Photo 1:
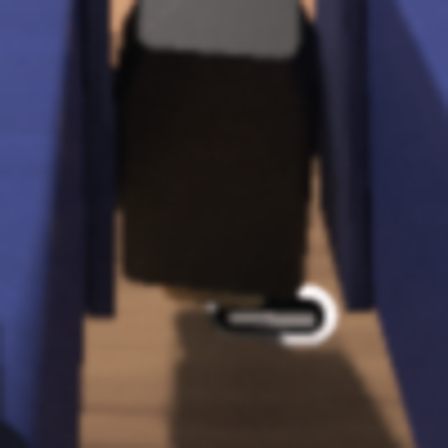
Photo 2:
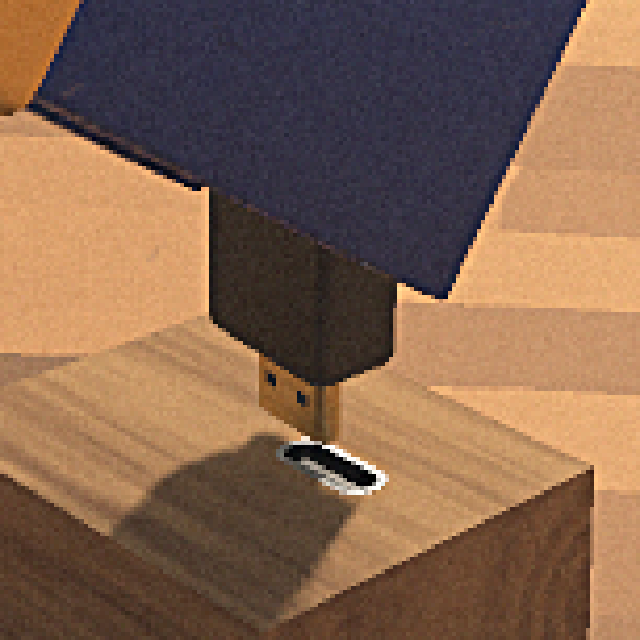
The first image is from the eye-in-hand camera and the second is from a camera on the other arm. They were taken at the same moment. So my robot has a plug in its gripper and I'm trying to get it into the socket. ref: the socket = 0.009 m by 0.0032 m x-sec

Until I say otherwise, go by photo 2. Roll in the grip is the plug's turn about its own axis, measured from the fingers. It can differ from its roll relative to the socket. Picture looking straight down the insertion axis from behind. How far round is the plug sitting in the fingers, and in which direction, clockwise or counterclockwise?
7° clockwise
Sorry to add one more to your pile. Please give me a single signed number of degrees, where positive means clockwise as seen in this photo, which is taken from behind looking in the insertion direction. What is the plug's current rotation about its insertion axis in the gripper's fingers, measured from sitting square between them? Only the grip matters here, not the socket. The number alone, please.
7
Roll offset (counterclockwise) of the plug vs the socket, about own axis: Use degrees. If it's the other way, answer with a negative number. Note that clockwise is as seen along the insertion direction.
-2
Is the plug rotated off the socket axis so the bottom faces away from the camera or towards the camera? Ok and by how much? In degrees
4° away
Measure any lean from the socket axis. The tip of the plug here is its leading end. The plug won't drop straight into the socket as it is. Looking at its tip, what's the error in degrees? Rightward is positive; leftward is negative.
-2°
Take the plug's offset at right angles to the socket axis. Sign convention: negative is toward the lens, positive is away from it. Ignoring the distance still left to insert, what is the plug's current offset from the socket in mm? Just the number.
3.9
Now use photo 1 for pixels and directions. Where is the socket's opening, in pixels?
(270, 314)
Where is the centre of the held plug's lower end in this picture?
(213, 290)
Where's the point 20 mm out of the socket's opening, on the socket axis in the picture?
(258, 172)
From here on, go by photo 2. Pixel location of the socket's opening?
(330, 466)
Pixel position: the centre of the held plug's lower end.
(298, 421)
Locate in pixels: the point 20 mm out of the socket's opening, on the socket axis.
(327, 220)
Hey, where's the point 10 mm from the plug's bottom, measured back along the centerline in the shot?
(301, 305)
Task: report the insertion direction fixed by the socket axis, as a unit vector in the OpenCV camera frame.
[-0.02, 0.93, 0.36]
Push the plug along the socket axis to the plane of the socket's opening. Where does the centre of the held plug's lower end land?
(299, 442)
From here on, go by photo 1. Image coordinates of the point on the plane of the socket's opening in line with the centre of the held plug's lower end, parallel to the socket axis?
(214, 302)
